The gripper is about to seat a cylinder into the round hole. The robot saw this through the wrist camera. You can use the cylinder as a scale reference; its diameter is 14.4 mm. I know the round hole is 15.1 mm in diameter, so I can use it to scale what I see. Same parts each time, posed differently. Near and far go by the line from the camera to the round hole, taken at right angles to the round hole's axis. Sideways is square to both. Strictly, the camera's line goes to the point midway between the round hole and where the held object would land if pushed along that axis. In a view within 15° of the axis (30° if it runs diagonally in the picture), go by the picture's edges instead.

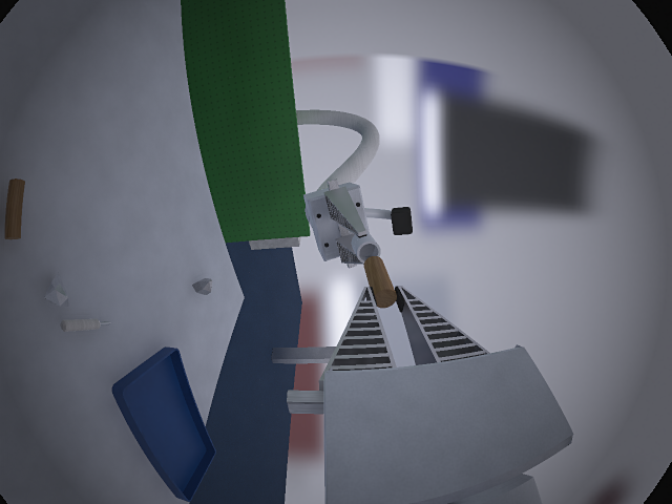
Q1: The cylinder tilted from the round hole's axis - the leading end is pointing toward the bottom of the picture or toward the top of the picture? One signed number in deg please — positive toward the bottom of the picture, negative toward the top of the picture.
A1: -6
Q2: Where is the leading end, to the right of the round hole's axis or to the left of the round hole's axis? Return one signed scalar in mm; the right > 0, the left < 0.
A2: -0.3
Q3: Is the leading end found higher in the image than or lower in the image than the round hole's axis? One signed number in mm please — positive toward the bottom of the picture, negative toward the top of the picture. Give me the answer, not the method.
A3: 2.5

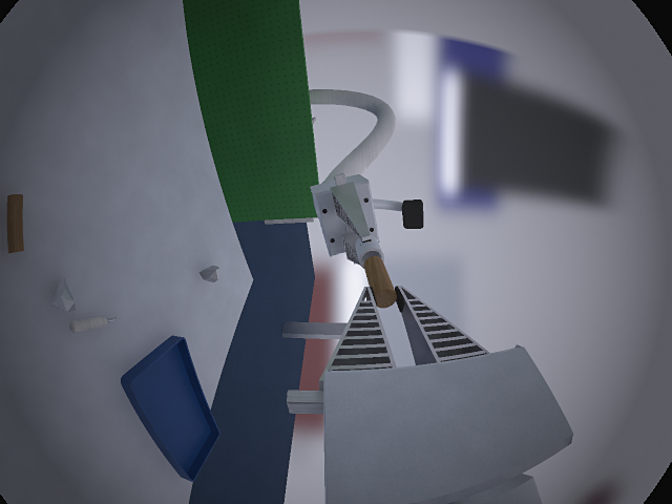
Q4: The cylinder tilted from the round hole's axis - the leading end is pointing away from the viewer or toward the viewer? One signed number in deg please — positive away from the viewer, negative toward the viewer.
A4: 0
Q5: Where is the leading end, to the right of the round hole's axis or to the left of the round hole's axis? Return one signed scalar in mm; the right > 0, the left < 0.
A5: 0.0
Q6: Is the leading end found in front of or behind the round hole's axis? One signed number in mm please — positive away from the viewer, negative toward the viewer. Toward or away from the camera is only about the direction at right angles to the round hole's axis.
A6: 0.0

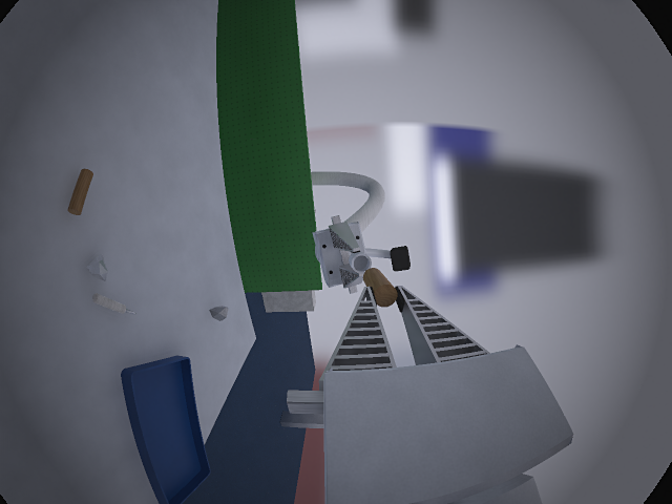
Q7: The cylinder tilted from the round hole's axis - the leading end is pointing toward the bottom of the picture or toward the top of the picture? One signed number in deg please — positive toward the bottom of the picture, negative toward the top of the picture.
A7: -4
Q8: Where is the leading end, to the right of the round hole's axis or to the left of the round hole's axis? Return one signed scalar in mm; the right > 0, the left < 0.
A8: -0.2
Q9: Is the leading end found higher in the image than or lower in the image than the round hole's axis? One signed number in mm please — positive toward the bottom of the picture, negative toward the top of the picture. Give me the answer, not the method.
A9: 1.8

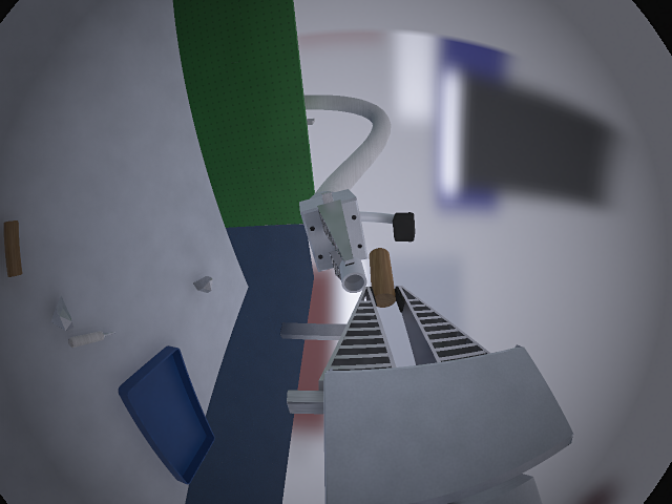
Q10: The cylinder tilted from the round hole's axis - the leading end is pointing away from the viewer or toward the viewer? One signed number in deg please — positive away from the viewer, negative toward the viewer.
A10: -12
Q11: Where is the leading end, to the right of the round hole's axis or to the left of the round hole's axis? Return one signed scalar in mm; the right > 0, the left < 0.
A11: 22.8
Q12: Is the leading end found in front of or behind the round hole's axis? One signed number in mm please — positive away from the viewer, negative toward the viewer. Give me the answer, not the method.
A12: -18.6

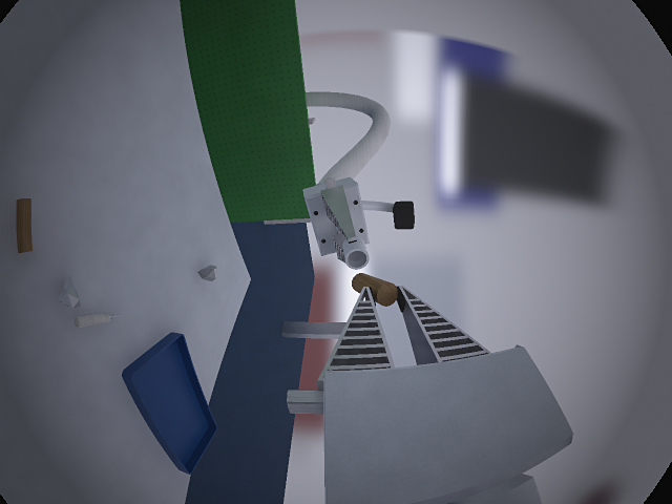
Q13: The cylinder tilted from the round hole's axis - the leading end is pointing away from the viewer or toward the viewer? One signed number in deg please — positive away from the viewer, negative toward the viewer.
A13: 19
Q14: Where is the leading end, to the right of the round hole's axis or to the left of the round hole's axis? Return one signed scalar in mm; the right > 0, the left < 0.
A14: -1.5
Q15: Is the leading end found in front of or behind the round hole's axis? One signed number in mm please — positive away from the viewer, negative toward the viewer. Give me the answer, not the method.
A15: 6.5

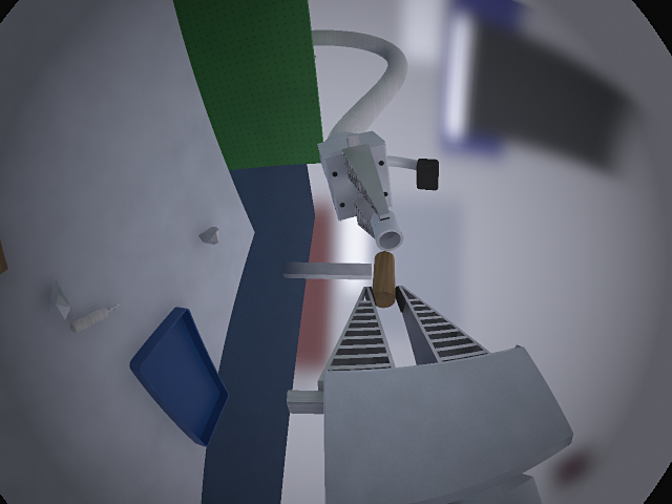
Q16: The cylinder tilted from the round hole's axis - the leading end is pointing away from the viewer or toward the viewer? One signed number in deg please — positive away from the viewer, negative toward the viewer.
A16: 9
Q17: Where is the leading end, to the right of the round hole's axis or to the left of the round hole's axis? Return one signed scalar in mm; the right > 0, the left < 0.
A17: -7.3
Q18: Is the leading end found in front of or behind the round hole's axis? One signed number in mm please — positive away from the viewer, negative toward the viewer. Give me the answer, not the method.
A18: 14.1

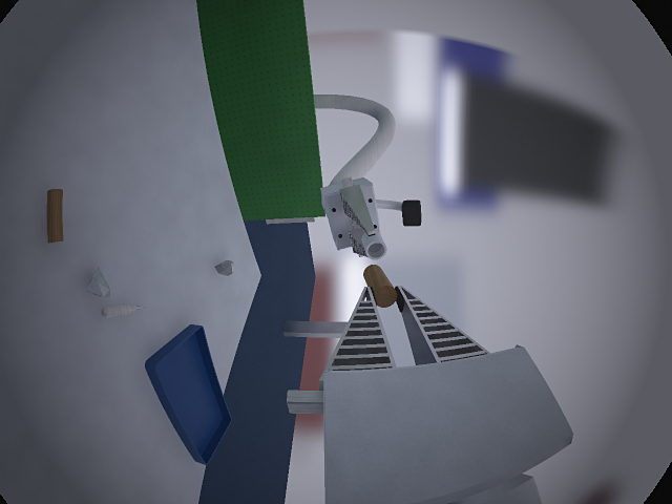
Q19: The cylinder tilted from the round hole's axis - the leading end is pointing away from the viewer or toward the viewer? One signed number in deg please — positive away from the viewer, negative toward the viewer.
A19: 12
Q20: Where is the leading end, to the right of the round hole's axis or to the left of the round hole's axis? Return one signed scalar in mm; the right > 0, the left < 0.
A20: -8.9
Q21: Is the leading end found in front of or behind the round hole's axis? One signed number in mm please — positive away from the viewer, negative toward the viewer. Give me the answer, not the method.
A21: -7.0

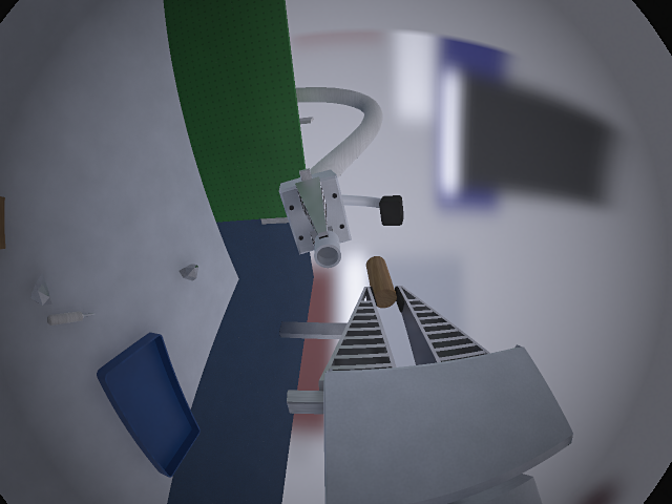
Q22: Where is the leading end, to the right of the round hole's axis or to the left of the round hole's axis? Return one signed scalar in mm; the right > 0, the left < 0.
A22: 32.2
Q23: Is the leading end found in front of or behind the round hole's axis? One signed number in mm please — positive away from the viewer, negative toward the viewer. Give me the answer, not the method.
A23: 13.6
